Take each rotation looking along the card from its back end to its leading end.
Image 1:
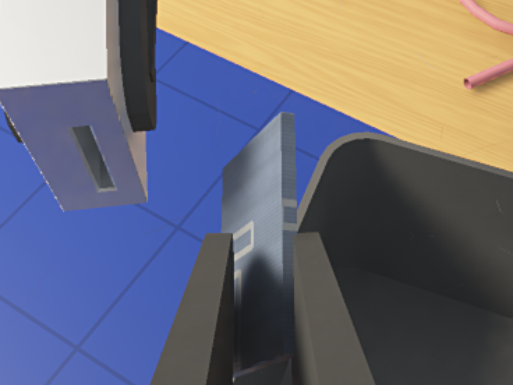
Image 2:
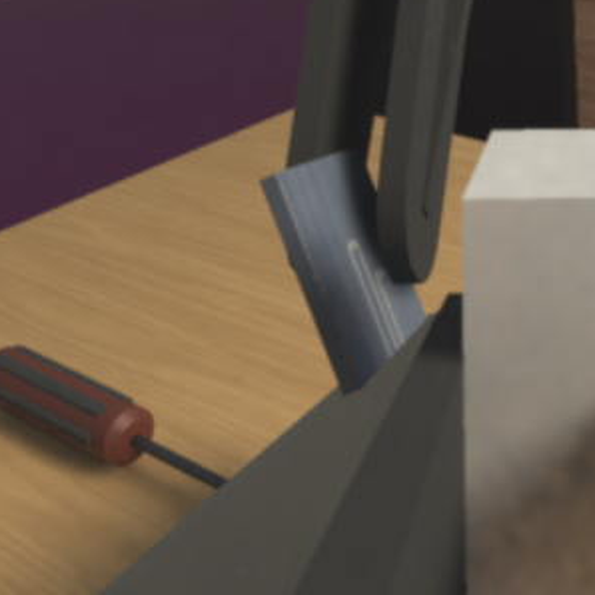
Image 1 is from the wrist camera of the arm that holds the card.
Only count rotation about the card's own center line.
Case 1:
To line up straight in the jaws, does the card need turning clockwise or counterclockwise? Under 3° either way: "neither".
counterclockwise
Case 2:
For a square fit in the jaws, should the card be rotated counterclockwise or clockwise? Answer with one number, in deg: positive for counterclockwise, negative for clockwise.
22
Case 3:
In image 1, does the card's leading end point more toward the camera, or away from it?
away
